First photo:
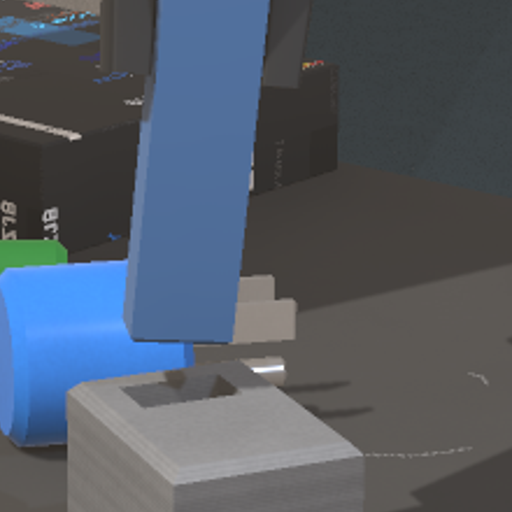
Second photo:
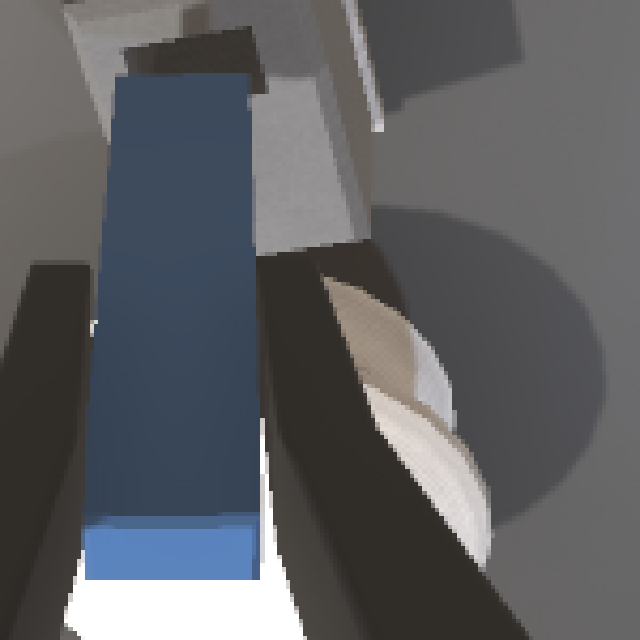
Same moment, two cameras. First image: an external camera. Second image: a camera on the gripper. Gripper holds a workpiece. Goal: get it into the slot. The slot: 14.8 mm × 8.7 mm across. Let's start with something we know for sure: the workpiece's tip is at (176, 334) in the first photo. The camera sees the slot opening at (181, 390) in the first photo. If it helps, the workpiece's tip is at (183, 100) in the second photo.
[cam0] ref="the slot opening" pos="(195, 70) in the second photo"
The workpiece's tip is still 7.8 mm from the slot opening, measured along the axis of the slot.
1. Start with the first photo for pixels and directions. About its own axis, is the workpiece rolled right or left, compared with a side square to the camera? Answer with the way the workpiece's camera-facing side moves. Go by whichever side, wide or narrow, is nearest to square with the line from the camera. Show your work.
Across its tip, its midline runs from (131, 333) to (221, 336)
Square to the camera, that would run from (130, 330) to (222, 339)
So it's rolled about 11° right
Answer: right
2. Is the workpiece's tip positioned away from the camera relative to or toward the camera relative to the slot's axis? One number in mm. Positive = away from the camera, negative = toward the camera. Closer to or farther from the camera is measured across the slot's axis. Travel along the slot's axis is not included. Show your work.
The first photo: tip at (176, 334), slot at (181, 390)
The second photo: tip at (183, 100), slot at (195, 70)
Let g be the gap along the axis, d the offset away from the first photo's camera, and s the offset to the right in the first photo
s ≈ -0.6 mm
In the first photo it looks 7.6 mm out along the axis: 0.94 g + 0.34 d = 7.6
In the second photo it looks 3.4 mm out along the axis: 0.53 g - 0.85 d - 0.01 s = 3.4
Solving: g = 7.8 mm, d = 0.9 mm
Answer: +0.9
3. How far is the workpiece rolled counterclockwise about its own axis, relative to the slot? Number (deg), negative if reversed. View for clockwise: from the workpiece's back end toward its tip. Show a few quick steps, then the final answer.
Across its tip, its midline runs from (131, 333) to (221, 336)
Matched to the slot, that would run from (133, 337) to (218, 332)
So it's rolled about 14° clockwise
Answer: -14
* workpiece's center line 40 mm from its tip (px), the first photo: (205, 52)
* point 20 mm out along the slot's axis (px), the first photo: (181, 251)
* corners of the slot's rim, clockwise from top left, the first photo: (119, 387), (217, 373), (243, 393), (143, 408)
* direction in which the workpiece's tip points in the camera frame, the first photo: [-0.10, 0.95, 0.29]
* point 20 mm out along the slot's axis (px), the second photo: (175, 174)
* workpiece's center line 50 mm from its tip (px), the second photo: (174, 443)
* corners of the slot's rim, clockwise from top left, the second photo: (120, 49), (250, 25), (269, 92), (141, 113)
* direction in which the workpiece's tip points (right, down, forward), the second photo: [0.02, -0.54, 0.84]
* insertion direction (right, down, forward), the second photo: [0.11, -0.51, 0.85]
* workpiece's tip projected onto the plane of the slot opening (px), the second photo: (190, 62)
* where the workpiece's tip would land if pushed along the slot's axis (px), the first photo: (176, 388)
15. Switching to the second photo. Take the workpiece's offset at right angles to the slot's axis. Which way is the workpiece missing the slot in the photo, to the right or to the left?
It's missing it to the left.
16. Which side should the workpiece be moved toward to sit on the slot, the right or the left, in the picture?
right
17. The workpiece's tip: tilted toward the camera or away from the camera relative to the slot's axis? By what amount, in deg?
toward, 1°
